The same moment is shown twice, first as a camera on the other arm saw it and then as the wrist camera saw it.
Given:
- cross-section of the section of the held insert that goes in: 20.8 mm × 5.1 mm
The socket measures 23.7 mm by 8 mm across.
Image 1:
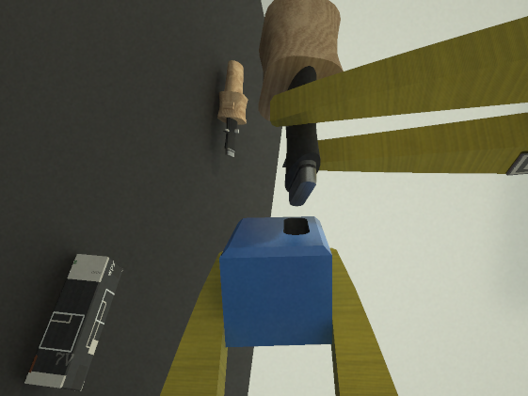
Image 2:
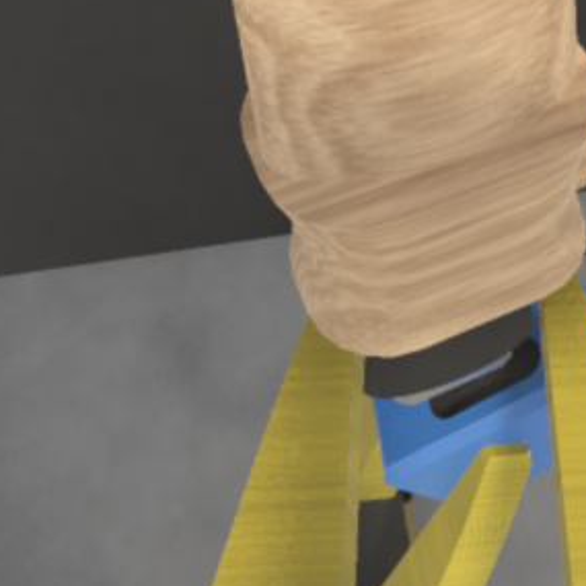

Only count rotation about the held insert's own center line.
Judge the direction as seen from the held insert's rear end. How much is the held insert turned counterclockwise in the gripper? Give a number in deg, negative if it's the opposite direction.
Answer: +22.7
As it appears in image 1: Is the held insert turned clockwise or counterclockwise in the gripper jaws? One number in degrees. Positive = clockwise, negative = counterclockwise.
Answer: +22.7
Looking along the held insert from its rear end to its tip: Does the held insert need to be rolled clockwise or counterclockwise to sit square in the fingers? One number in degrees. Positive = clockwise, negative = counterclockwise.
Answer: +22.7
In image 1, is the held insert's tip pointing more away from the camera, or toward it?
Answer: Toward
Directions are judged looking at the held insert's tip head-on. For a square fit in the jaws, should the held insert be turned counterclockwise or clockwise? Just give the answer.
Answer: Counterclockwise
